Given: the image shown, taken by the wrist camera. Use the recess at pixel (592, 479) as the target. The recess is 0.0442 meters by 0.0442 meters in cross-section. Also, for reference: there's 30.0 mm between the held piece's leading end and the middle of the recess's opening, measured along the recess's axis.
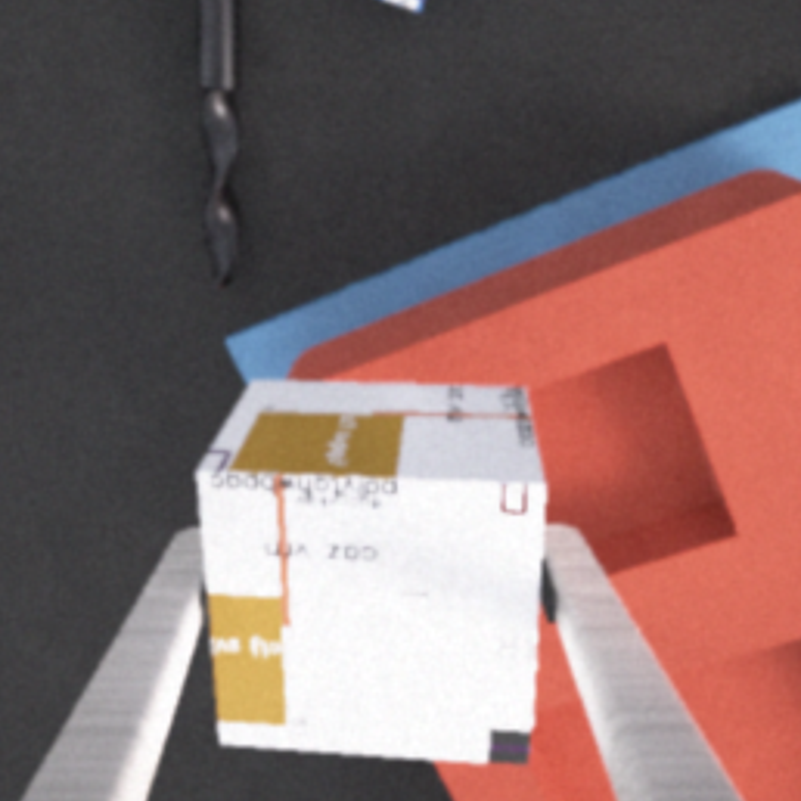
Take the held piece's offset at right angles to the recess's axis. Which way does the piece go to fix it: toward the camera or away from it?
Away from the camera, 15.4 mm.
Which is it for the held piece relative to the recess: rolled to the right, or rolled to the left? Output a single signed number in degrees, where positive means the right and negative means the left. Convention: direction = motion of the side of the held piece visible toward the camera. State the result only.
24
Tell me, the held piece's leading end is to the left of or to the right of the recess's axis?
Left
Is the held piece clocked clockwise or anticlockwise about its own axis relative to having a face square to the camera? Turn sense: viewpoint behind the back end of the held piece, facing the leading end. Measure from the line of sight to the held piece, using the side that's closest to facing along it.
Anticlockwise
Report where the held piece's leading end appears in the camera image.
[387, 503]
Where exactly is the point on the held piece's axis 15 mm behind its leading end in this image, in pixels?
[379, 557]
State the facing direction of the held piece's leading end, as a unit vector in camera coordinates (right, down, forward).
[0.10, -0.30, 0.95]
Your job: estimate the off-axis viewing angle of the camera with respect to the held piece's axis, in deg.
31
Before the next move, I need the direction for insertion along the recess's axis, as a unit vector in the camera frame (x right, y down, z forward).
[0.10, -0.30, 0.95]
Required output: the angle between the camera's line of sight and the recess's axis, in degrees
30
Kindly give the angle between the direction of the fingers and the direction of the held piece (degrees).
6
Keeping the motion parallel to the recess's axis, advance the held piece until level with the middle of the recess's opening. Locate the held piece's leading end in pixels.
[399, 423]
